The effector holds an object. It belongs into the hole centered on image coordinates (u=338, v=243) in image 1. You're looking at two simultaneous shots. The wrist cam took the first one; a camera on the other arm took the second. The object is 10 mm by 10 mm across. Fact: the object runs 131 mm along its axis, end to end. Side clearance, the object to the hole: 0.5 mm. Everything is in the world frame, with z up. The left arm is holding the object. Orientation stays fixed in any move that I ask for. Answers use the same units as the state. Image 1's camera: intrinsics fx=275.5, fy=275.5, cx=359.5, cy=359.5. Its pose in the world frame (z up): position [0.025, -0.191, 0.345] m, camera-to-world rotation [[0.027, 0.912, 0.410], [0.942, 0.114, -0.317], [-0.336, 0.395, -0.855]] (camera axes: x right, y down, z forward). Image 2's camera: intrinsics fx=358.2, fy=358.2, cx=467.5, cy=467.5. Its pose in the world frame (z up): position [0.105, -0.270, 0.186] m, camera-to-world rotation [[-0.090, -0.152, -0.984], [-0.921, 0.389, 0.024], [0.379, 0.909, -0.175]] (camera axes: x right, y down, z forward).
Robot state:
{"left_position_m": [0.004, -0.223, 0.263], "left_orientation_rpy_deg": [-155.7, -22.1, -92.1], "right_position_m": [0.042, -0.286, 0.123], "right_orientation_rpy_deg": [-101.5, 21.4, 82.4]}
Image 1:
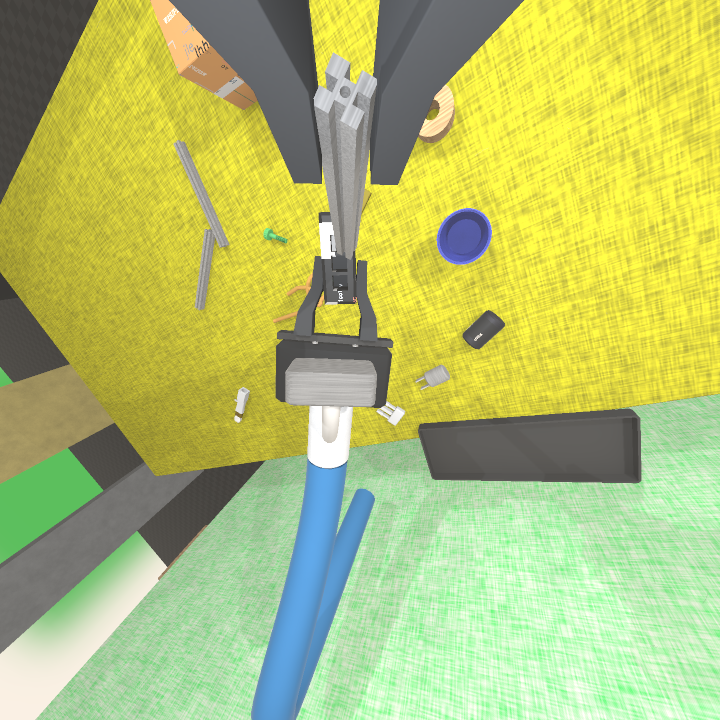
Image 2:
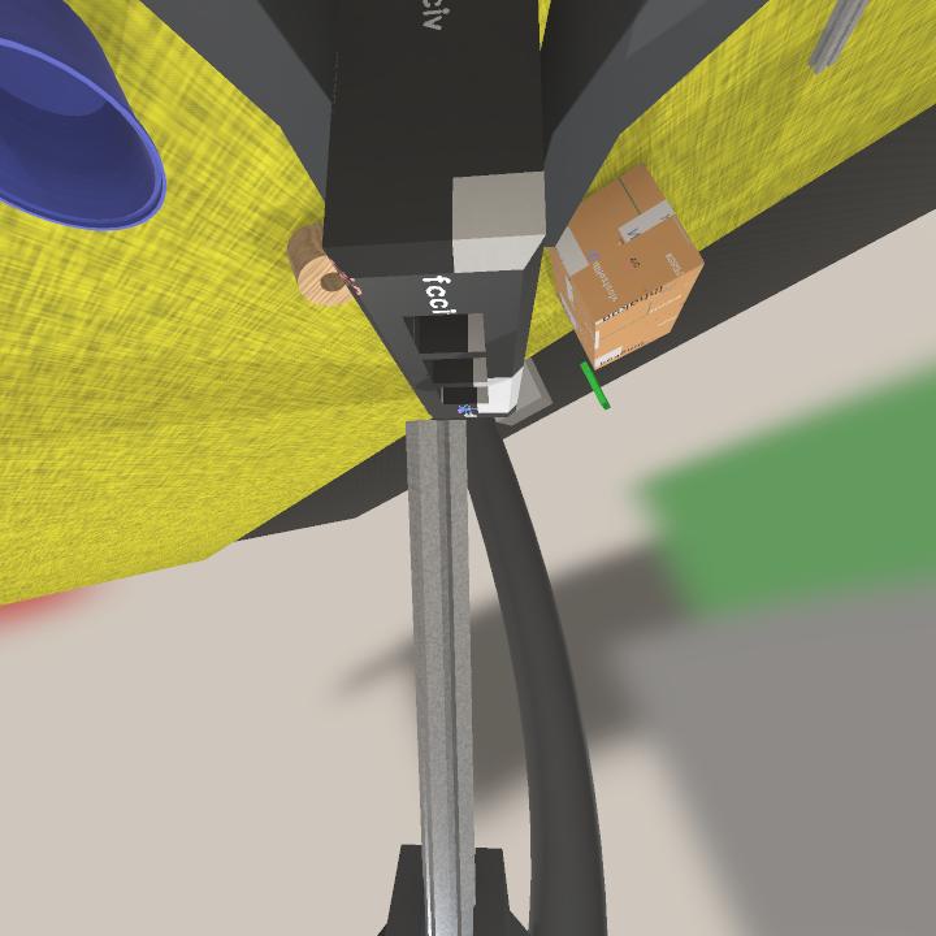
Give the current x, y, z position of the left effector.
[0.004, -0.223, 0.263]
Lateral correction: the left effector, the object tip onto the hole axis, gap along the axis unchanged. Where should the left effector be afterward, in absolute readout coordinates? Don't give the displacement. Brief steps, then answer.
Now at [0.004, -0.223, 0.263]
Move by [-0.004, -0.005, 0.002]
x: 0.004 - 0.004 = 0.000
y: -0.223 - 0.005 = -0.228
z: 0.263 + 0.002 = 0.265
Final answer: [0.000, -0.228, 0.265]
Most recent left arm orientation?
[-155.7, -22.1, -92.1]
